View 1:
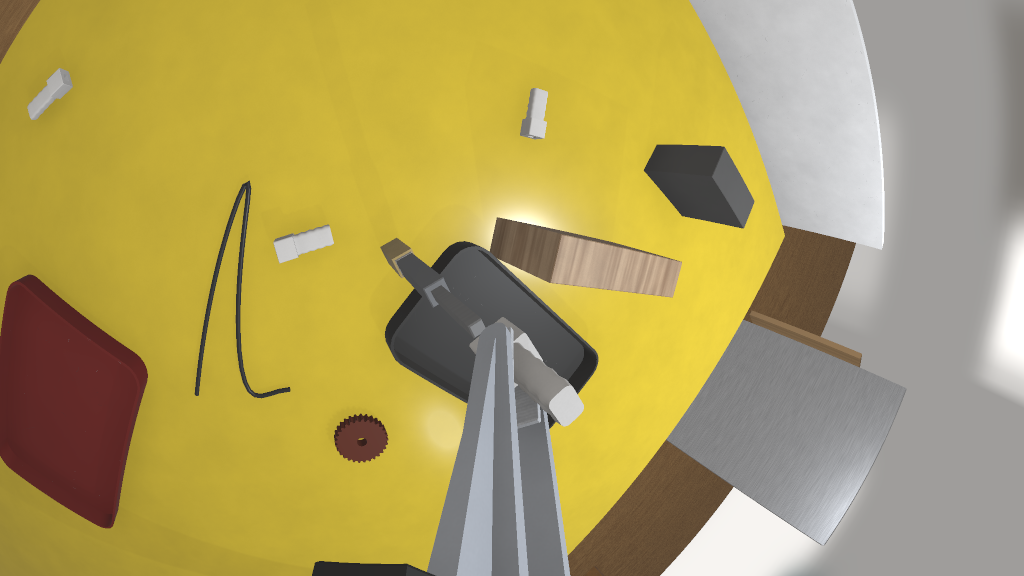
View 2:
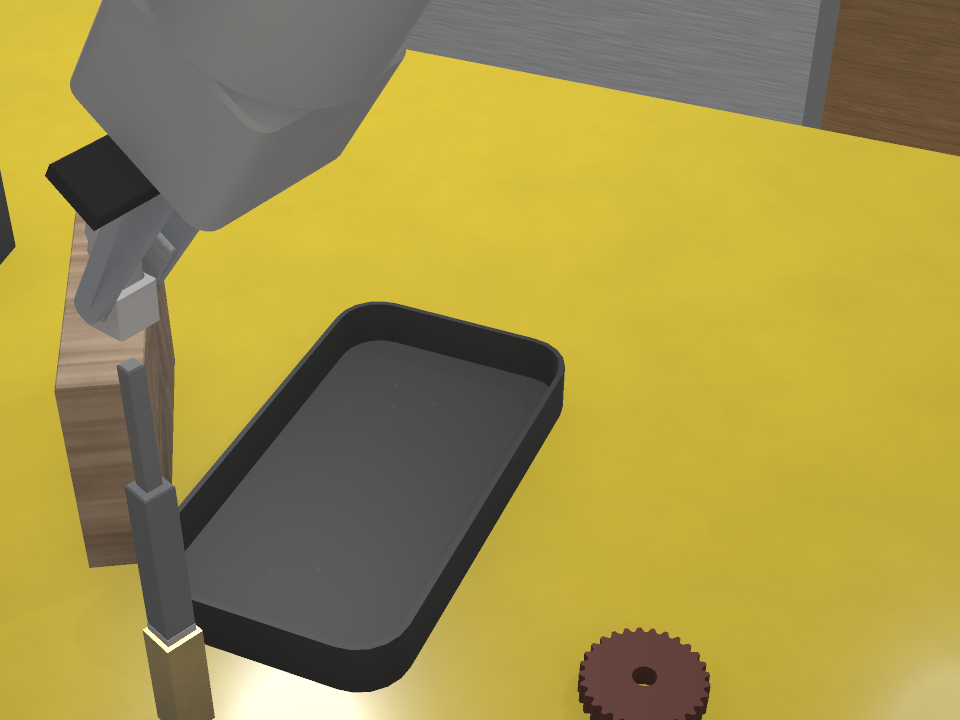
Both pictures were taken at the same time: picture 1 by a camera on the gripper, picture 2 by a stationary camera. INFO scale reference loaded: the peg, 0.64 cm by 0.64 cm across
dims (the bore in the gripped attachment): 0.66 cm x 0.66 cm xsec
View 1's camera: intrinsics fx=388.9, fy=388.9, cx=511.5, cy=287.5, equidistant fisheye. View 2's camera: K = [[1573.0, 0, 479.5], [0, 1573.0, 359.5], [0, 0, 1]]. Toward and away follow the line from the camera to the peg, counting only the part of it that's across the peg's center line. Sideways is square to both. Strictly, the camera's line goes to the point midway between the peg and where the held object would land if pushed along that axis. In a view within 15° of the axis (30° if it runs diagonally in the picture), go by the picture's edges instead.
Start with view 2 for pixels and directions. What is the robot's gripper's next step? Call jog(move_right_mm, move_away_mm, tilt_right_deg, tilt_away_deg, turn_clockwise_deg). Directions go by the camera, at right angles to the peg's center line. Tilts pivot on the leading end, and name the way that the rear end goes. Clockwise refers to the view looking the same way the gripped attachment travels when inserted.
jog(0.1, 0.0, -2, -1, 9)
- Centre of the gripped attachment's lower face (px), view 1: (496, 344)
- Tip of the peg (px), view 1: (477, 328)
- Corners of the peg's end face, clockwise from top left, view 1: (470, 327), (480, 320), (485, 330), (475, 336)
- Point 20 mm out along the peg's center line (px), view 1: (500, 348)
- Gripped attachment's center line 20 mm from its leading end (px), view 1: (524, 369)
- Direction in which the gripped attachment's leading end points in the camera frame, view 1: [-0.49, -0.30, 0.82]
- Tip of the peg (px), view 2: (130, 364)
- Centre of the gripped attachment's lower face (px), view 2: (123, 321)
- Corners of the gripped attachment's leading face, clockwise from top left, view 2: (85, 323), (124, 301), (161, 319), (121, 343)
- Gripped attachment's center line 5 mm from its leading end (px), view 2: (121, 308)
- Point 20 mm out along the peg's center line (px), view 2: (122, 312)
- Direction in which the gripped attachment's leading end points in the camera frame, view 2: [-0.03, 0.81, 0.58]
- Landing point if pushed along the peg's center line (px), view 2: (130, 364)
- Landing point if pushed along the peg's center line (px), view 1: (477, 328)
